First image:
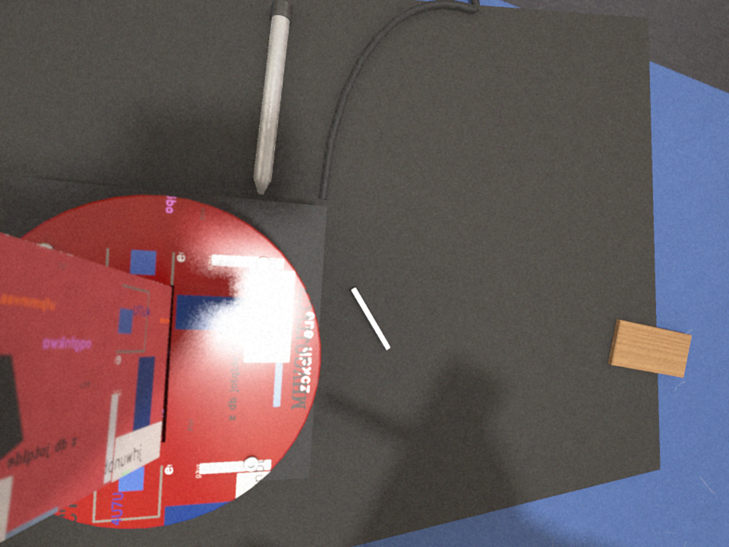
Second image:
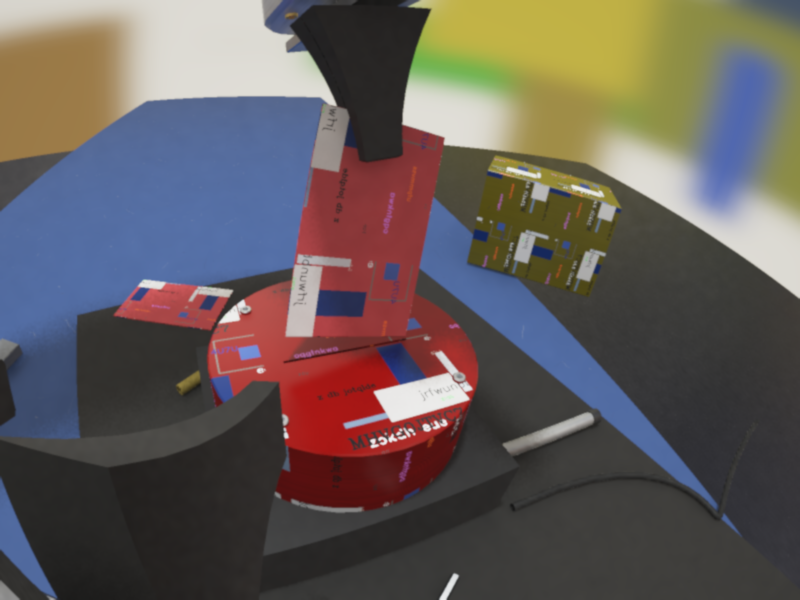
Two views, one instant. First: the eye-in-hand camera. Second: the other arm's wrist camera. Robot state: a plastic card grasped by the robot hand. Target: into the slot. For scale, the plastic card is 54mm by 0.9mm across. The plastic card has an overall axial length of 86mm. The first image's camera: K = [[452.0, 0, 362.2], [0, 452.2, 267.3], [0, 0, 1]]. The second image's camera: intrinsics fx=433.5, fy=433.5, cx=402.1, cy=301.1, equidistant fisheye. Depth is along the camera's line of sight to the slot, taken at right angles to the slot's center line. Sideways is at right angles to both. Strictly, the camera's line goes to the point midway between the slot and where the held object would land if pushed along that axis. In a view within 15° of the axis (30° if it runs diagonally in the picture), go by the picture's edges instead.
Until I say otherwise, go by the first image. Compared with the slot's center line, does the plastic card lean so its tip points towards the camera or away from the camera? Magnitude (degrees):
3° away

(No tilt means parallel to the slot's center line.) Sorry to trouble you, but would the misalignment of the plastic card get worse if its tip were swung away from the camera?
Yes

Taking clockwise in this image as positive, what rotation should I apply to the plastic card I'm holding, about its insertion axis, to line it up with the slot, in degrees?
+2°

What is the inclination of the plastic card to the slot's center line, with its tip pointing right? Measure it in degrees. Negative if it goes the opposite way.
+19

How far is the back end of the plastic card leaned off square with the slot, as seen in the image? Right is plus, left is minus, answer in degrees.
-19°
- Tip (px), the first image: [164, 369]
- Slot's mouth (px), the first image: [167, 364]
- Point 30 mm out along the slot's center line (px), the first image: [151, 390]
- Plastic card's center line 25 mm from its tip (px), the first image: [124, 373]
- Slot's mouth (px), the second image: [347, 350]
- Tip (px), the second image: [349, 336]
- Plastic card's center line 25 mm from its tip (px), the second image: [359, 276]
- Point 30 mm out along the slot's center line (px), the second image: [353, 288]
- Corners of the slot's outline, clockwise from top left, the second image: [285, 360], [403, 338], [404, 340], [286, 362]
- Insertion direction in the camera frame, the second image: [-0.14, 0.83, 0.54]
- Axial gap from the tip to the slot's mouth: 7 mm
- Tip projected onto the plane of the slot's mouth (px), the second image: [348, 350]
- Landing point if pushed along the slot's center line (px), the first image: [167, 363]
